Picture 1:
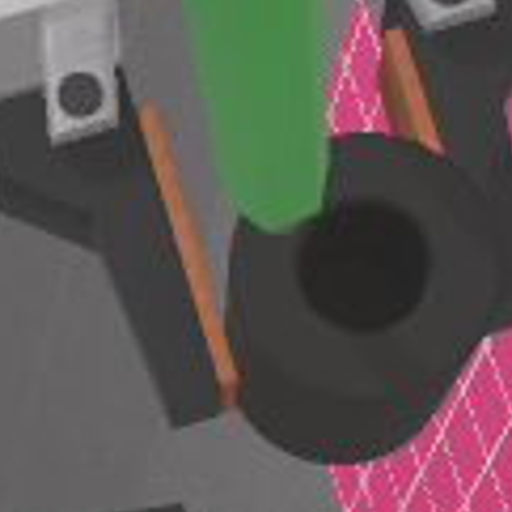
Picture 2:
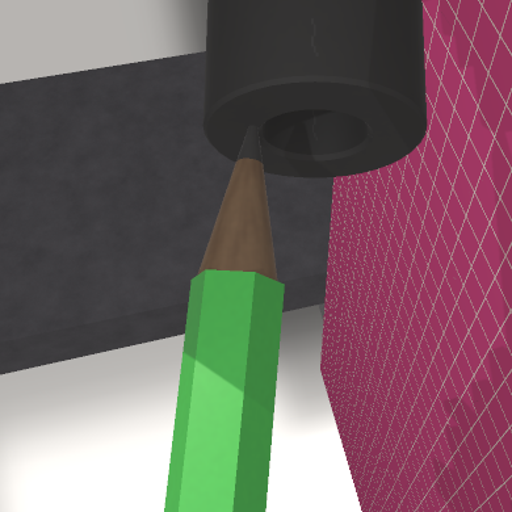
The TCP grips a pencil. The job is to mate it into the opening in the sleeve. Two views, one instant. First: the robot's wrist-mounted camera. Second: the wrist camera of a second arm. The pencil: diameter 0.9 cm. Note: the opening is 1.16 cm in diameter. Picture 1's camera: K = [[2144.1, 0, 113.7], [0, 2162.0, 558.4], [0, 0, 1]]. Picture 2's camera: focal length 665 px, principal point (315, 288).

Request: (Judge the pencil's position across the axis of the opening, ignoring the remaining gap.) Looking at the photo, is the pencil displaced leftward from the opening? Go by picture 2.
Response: Yes

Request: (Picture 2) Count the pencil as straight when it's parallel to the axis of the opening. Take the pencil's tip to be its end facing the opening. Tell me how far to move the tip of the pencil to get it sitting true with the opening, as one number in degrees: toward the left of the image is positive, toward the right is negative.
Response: 4°

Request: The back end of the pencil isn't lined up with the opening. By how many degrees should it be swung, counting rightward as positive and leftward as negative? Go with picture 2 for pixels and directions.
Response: +4°

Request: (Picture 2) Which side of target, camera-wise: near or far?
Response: Near.

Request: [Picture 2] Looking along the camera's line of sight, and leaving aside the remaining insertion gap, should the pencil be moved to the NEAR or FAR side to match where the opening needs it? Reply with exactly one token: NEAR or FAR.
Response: FAR
